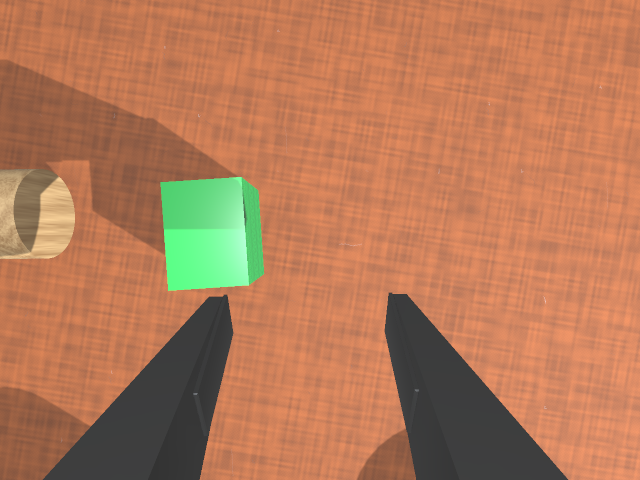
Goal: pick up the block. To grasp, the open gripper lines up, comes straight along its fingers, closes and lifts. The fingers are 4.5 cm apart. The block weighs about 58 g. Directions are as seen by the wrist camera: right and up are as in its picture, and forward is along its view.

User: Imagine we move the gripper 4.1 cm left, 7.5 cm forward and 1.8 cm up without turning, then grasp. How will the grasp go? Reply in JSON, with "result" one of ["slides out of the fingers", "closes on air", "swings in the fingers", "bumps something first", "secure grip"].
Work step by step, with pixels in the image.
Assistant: Open fingertips: (181, 246) and (275, 245)
Their height above the table: 1.4 cm
Way in: clear.
The fingers overlap it by 3.6 cm from their tips.
Width at the pads: 3.2 cm
Once gripped, the pads press on it head-on.
Weight: about 58 g
Center of mass: (219, 234)
The pads can hold that.
Answer: {"result": "secure grip"}

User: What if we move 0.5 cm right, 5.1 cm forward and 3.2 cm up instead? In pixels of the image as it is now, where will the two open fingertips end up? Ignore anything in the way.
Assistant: (269, 214) and (376, 213)

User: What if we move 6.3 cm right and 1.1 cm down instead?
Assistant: (448, 351) and (602, 349)

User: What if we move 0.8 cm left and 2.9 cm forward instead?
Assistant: (227, 298) and (351, 297)

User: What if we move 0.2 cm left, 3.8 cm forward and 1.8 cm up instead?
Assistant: (248, 247) and (365, 246)

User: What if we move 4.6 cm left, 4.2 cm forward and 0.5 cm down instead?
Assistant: (139, 307) and (252, 306)

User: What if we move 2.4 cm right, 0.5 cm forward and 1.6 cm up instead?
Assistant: (313, 257) and (462, 255)

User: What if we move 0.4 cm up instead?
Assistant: (230, 300) and (386, 298)
